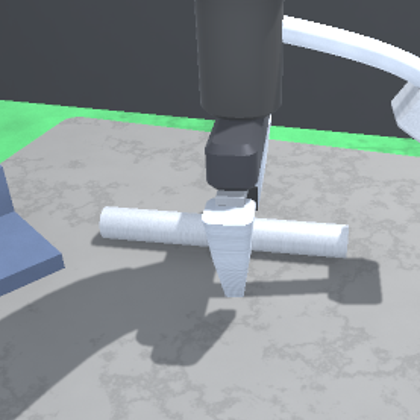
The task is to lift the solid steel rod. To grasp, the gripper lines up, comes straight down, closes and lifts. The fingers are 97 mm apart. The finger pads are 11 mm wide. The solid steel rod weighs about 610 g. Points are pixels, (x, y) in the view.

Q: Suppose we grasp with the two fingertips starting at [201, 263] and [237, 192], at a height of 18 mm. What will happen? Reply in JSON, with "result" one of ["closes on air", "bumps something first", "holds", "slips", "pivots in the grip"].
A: {"result": "slips"}
